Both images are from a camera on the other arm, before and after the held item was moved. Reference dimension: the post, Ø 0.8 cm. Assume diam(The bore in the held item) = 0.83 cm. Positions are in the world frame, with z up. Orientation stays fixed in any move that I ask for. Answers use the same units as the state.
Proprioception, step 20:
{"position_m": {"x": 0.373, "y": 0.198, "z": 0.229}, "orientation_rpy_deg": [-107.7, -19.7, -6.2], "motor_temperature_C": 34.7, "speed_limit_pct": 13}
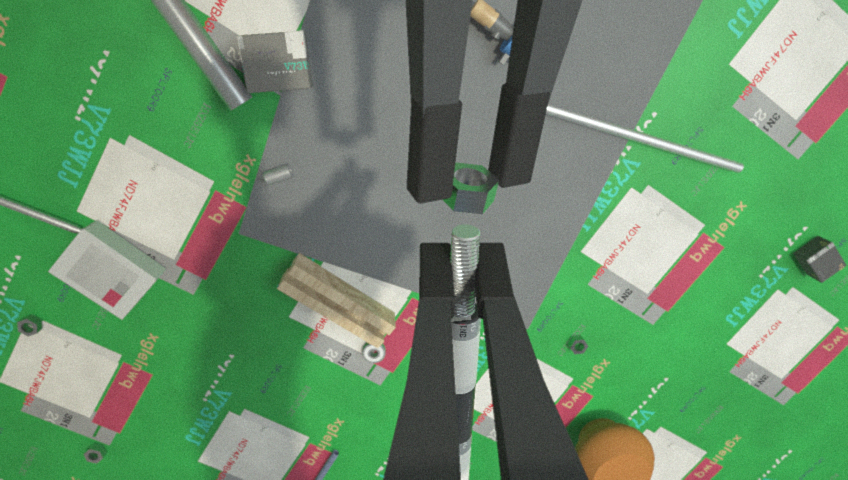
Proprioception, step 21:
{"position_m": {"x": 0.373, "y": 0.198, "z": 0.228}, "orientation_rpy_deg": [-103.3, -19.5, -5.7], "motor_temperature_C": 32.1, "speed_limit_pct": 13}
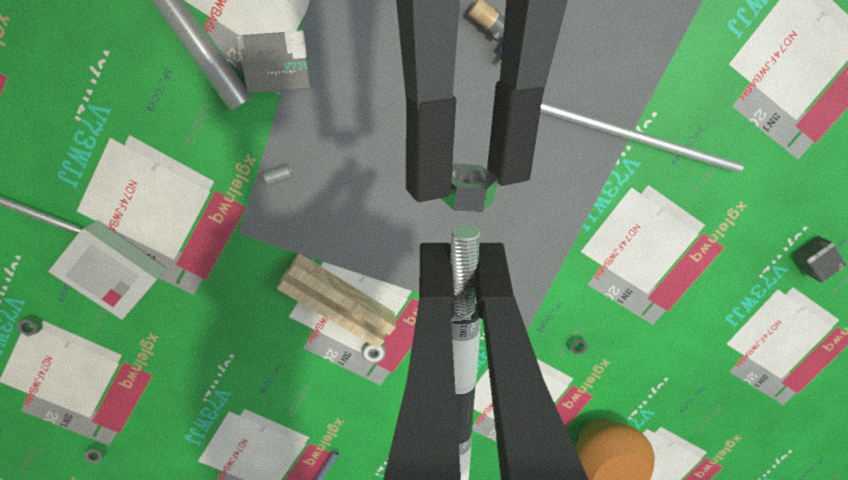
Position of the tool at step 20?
{"x": 0.373, "y": 0.198, "z": 0.229}

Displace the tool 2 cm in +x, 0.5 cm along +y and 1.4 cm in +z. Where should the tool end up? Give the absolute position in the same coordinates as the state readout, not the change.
{"x": 0.393, "y": 0.203, "z": 0.242}
